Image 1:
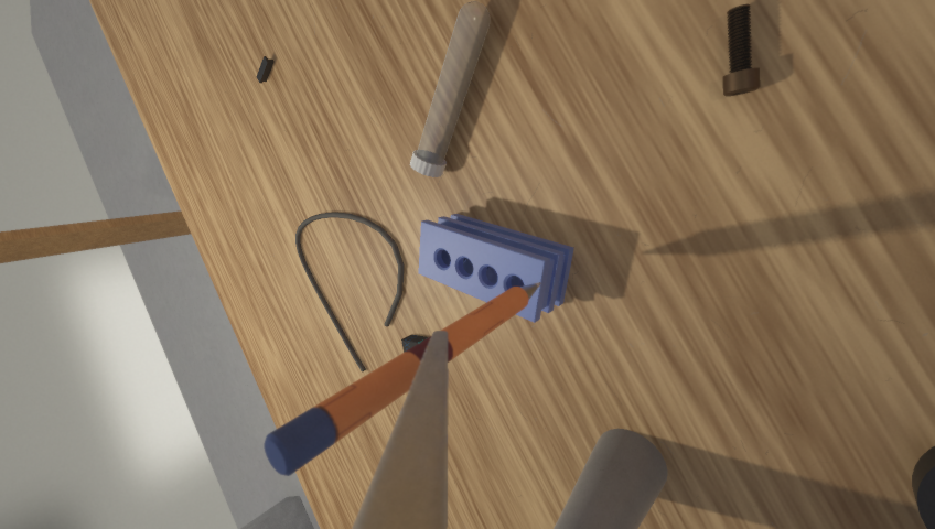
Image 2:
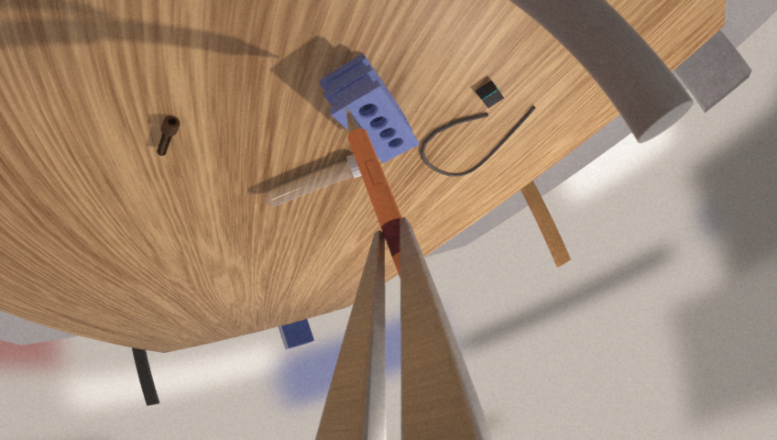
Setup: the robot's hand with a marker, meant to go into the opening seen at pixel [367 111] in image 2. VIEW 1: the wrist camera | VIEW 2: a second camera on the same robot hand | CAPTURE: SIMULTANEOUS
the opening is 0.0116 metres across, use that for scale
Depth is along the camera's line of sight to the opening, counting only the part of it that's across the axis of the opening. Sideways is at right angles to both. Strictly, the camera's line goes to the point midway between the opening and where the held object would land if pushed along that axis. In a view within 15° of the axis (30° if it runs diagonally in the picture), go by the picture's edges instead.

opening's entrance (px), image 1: (514, 286)
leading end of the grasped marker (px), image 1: (539, 283)
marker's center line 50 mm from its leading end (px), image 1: (486, 318)
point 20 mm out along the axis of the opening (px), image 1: (492, 297)
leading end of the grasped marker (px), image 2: (346, 108)
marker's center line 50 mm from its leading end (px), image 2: (372, 173)
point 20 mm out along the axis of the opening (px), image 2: (378, 134)
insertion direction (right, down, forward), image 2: [-0.35, -0.90, 0.27]
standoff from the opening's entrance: 2.6 mm
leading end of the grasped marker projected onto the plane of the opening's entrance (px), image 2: (345, 105)
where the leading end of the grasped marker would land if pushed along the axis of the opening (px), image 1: (542, 282)

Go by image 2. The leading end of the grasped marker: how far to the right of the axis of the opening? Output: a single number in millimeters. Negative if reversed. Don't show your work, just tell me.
-11.4

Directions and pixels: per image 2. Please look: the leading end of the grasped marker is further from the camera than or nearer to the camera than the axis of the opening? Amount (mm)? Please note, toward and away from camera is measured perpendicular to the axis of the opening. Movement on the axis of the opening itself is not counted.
nearer, 13.8 mm

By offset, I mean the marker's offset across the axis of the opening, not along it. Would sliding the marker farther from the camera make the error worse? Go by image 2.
No

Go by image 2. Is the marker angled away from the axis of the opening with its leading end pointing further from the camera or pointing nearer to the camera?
further

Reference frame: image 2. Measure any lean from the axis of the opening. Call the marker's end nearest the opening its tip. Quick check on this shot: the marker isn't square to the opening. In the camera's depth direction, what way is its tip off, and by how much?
Away from the camera, 3°

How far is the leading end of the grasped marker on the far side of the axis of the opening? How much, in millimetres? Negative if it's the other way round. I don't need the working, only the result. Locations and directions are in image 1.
-17.3

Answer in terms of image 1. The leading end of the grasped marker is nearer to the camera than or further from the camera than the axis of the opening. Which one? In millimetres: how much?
nearer, 17.3 mm
